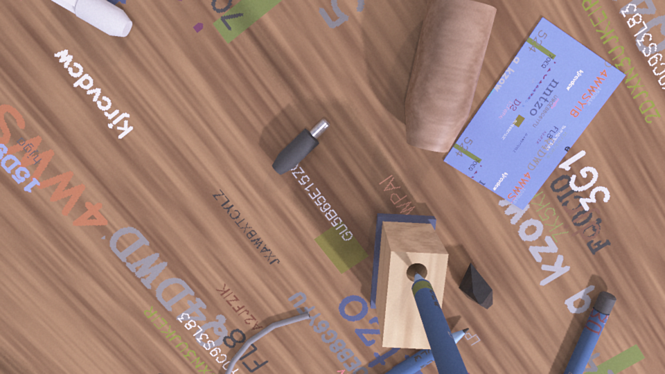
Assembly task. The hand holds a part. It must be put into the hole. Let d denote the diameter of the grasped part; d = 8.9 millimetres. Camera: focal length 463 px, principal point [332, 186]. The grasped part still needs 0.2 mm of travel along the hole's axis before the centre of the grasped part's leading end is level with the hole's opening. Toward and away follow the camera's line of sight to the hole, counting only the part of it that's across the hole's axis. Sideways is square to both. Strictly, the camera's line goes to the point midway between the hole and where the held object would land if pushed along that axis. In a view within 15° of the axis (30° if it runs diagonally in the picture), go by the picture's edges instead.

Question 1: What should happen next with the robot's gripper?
It's lined up and straight, so push it straight in.
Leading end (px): [416, 273]
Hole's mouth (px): [416, 272]
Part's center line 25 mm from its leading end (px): [426, 299]
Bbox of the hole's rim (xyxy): [406, 263, 427, 282]
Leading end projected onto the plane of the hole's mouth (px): [416, 272]
